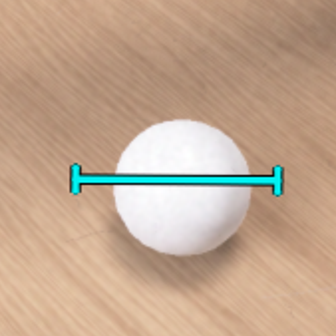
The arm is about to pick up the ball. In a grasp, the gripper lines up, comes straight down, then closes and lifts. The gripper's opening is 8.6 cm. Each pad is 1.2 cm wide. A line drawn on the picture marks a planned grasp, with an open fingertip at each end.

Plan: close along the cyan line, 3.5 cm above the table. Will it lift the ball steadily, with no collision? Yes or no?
Yes
